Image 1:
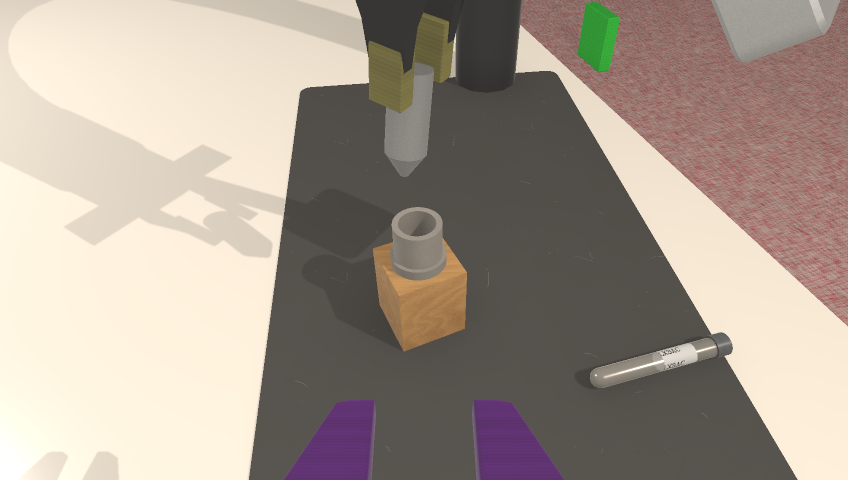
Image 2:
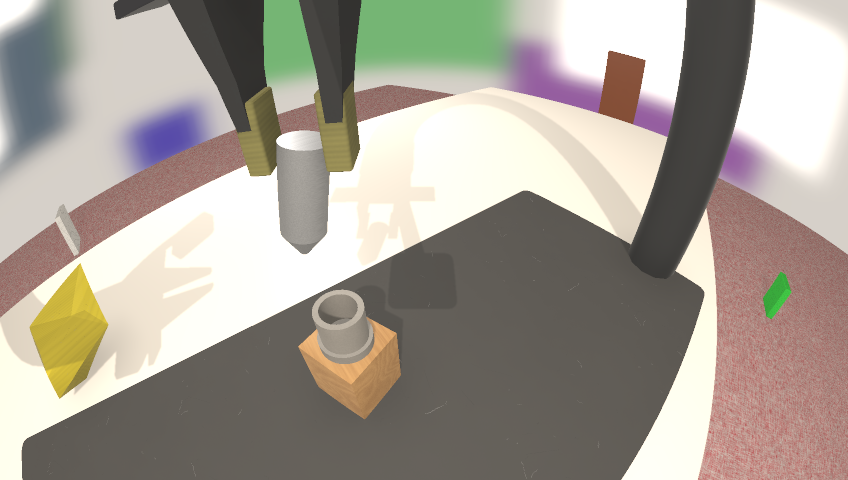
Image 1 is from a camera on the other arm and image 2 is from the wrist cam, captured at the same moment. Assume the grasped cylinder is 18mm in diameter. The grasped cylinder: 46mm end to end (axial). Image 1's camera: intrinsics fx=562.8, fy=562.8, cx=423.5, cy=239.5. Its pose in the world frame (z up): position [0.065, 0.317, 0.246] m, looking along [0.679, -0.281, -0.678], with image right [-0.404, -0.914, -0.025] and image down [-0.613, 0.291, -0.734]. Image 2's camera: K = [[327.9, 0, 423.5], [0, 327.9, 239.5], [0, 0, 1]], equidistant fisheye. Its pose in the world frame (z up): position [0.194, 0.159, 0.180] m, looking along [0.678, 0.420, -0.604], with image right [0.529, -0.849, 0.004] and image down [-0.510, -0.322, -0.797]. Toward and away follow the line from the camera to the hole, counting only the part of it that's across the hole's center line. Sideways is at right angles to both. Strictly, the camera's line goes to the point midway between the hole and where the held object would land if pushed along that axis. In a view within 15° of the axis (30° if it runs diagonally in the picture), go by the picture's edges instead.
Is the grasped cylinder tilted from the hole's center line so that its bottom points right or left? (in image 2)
left
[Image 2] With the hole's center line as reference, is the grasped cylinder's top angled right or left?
right
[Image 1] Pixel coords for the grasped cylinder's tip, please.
(404, 174)
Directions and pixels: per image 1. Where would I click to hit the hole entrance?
(417, 223)
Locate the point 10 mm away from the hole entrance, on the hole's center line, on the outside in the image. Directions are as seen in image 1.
(416, 207)
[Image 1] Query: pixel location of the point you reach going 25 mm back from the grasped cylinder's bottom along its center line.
(407, 119)
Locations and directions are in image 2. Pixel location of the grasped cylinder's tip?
(304, 251)
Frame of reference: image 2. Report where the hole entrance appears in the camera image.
(337, 308)
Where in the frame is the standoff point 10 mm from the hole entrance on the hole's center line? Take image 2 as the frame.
(333, 293)
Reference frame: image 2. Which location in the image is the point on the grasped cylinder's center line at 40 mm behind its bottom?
(303, 156)
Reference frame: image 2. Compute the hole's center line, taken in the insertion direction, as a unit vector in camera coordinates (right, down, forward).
[0.00, 0.80, 0.60]
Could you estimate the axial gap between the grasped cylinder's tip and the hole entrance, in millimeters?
33.4 mm
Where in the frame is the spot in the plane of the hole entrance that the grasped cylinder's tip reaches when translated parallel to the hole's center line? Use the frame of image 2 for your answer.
(321, 308)
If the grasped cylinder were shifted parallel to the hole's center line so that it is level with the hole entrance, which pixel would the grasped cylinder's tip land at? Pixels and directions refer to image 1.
(407, 232)
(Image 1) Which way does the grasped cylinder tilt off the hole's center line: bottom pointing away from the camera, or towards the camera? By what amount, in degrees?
towards, 9°
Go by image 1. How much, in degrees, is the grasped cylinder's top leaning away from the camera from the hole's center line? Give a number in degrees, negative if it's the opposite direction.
9
